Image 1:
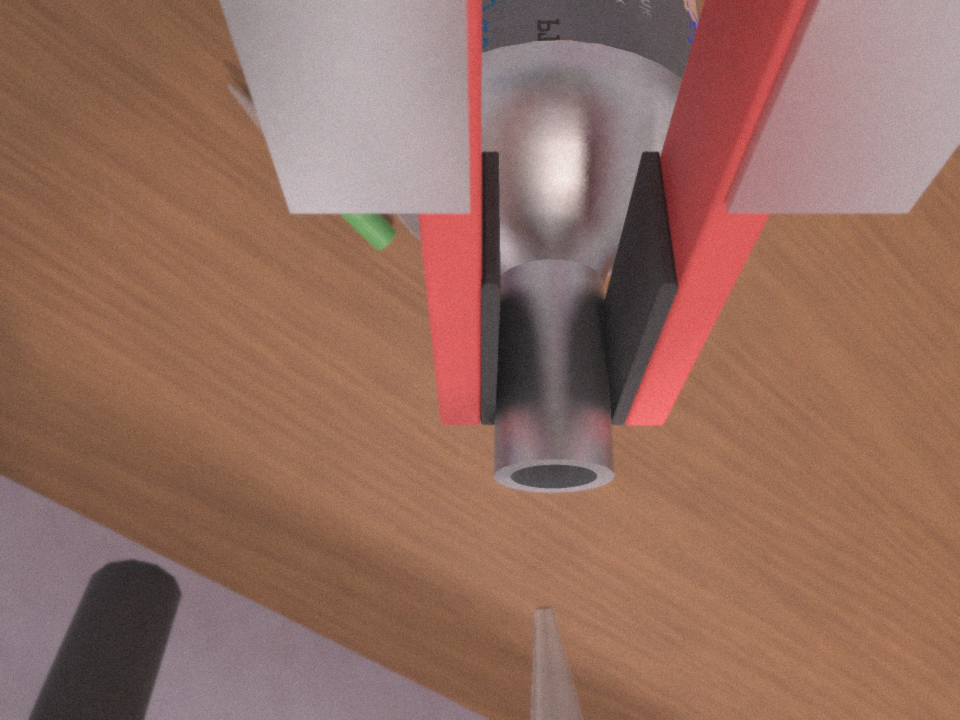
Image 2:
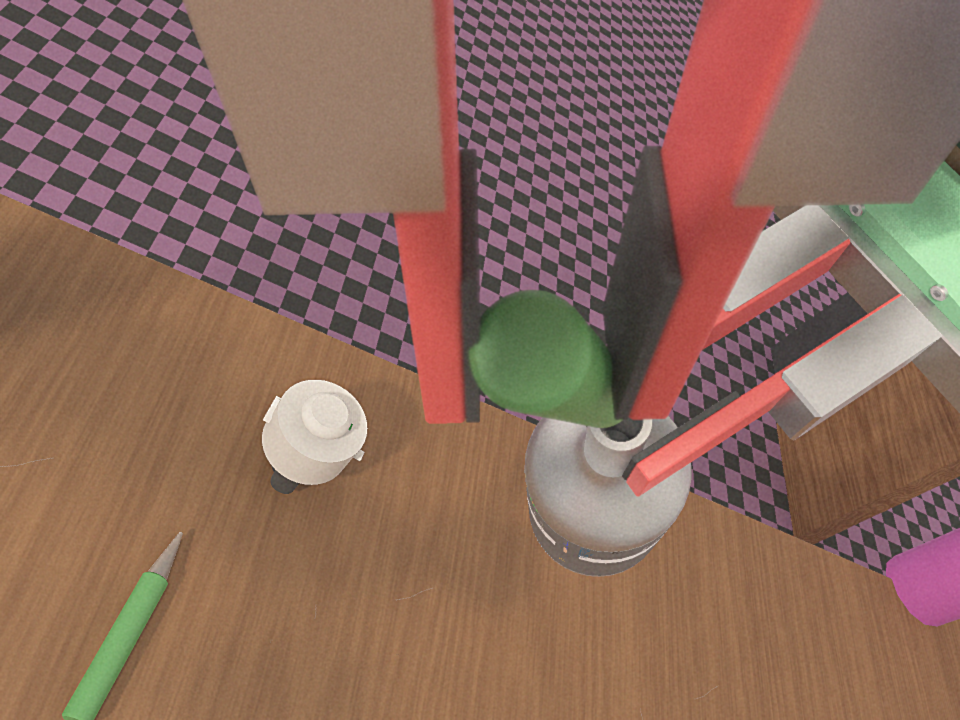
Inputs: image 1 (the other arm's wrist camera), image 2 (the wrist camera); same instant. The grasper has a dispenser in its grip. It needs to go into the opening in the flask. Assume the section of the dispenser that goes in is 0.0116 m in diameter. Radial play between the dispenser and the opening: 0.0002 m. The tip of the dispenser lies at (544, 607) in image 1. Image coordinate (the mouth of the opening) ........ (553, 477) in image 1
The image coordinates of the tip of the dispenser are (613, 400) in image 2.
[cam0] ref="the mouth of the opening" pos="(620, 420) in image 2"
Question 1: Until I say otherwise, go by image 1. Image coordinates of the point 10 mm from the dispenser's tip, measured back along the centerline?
(552, 685)
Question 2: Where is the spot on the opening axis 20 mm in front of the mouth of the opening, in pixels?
(557, 628)
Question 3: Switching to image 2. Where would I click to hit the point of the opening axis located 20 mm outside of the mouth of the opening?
(627, 395)
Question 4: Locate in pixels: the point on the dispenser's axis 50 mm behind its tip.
(588, 386)
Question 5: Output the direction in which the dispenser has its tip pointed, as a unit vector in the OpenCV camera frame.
[0.25, 0.10, 0.96]
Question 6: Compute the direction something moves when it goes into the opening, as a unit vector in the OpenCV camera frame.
[0.08, 0.37, 0.93]
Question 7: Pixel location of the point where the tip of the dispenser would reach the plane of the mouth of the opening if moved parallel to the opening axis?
(608, 421)
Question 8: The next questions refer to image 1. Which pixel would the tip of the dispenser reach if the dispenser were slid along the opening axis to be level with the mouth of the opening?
(541, 482)
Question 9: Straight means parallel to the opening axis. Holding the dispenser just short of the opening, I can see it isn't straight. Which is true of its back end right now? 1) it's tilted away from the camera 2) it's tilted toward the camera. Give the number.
1
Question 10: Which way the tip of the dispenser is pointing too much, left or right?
It points too much to the left.
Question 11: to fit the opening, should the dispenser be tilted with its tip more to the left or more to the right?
right
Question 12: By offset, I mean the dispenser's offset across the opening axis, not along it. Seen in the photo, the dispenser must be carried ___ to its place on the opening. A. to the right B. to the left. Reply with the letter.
A
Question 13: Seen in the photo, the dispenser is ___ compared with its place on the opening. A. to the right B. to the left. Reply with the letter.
B
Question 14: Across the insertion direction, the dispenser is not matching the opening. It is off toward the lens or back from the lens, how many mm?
Back from the lens, 2.7 mm.
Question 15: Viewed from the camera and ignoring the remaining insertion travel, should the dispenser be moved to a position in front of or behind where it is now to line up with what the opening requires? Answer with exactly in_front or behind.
in_front
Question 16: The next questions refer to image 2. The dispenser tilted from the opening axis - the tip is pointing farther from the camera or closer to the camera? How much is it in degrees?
farther, 17.6°
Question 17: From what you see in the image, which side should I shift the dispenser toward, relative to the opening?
The right
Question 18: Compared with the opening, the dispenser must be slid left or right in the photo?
Right
